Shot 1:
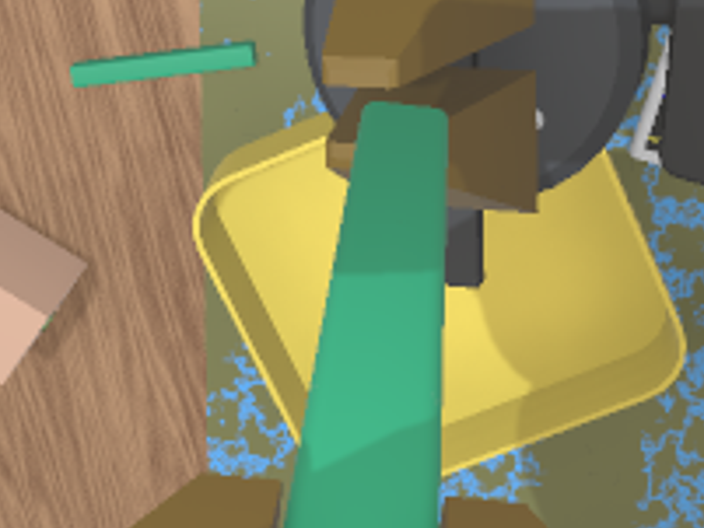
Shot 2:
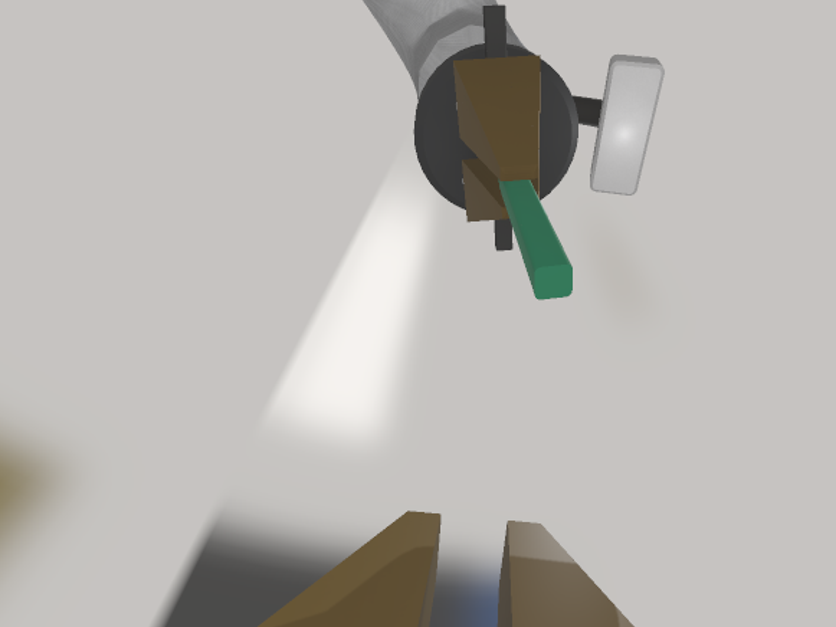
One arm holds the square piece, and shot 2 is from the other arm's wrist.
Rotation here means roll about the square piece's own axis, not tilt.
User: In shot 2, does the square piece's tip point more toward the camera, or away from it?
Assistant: toward
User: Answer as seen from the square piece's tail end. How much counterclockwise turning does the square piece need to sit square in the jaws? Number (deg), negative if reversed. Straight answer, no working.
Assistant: 1
